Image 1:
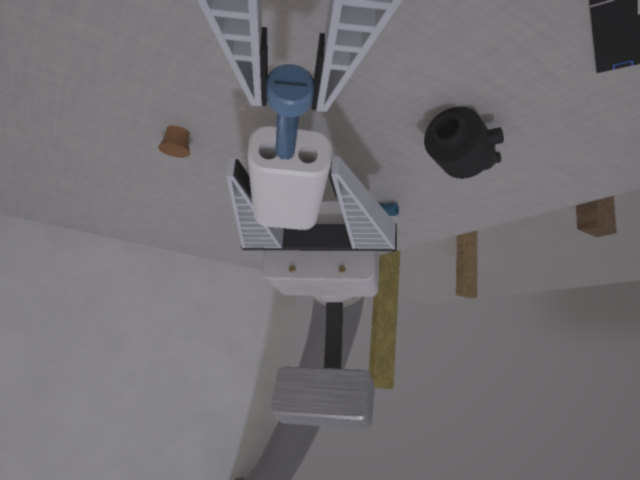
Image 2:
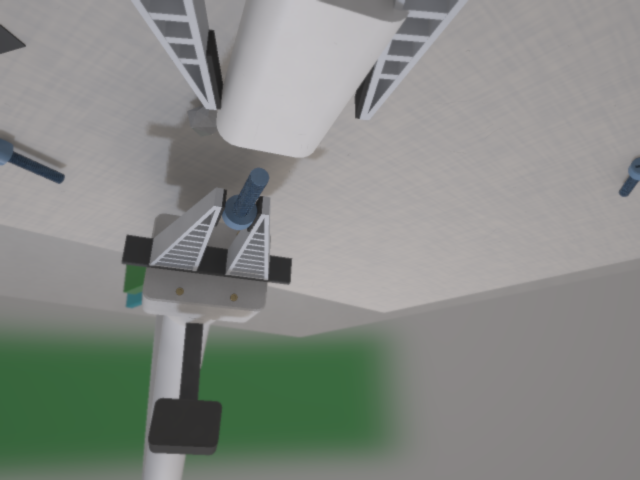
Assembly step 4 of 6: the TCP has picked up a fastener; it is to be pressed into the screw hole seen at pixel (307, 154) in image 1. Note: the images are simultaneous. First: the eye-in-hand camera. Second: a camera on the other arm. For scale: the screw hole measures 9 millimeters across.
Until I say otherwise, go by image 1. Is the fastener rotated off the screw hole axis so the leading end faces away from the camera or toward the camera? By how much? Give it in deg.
0°

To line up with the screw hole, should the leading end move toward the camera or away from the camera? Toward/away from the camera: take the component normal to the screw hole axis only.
away

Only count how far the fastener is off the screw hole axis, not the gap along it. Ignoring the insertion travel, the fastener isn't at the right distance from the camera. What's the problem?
It's too close to the camera.

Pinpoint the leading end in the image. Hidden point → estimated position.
(285, 151)

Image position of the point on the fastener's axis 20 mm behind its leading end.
(287, 125)

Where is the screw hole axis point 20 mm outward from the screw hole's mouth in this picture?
(311, 131)

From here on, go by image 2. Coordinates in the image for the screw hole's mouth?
(246, 125)

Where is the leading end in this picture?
(260, 176)

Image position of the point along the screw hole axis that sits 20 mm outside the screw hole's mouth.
(236, 151)

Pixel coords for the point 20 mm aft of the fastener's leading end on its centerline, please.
(249, 195)

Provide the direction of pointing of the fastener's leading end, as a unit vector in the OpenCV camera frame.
[0.37, -0.30, -0.88]

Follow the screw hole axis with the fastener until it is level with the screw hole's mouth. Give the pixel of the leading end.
(271, 154)

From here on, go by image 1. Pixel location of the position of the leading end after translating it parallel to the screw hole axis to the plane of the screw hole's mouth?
(284, 172)

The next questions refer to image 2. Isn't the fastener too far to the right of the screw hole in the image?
Yes

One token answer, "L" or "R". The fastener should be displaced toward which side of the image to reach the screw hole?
L
